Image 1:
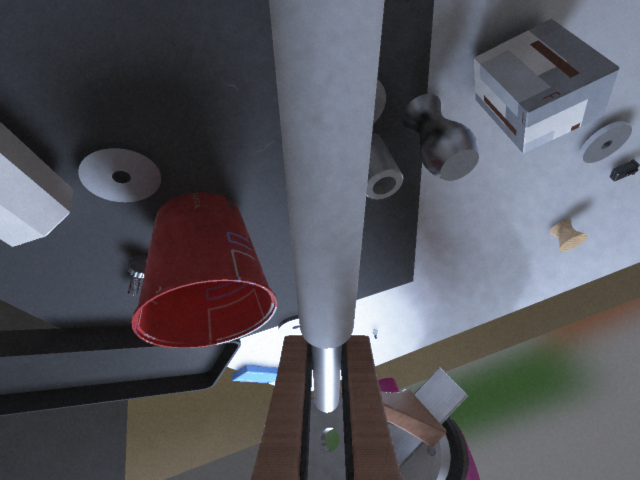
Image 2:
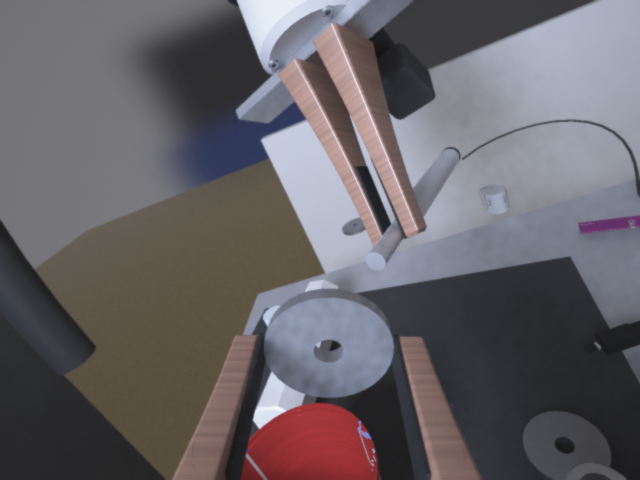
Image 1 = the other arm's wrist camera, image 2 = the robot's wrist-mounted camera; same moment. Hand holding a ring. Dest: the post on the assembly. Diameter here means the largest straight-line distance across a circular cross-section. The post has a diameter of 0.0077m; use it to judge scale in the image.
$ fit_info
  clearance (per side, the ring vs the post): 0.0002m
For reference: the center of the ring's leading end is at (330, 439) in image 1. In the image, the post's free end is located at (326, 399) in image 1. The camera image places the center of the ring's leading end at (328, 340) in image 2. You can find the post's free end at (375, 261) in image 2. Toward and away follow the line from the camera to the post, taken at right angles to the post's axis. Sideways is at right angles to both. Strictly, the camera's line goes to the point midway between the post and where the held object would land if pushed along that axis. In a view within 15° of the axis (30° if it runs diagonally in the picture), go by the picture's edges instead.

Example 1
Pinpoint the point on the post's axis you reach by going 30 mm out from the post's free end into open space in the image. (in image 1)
(326, 432)
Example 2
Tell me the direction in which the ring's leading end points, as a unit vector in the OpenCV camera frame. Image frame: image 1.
[-0.38, -0.49, -0.79]
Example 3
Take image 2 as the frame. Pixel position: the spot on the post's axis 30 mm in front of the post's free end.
(342, 308)
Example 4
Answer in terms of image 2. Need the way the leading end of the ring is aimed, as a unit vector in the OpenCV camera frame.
[0.01, -0.42, 0.91]
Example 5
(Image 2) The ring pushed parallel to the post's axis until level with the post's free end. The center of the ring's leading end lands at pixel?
(380, 264)
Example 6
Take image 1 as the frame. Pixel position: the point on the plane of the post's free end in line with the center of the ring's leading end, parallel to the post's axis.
(330, 393)
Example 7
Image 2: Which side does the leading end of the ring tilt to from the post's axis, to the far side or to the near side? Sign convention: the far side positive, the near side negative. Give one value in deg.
+14
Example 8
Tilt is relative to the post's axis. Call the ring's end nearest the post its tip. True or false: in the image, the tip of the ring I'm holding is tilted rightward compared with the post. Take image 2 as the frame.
False
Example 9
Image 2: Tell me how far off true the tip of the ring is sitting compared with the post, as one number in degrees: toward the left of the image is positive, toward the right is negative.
22°
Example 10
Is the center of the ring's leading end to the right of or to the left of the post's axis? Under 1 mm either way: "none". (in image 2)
Right
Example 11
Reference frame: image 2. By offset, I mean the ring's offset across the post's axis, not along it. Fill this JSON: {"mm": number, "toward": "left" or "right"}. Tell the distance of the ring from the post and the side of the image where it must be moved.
{"mm": 2.1, "toward": "left"}
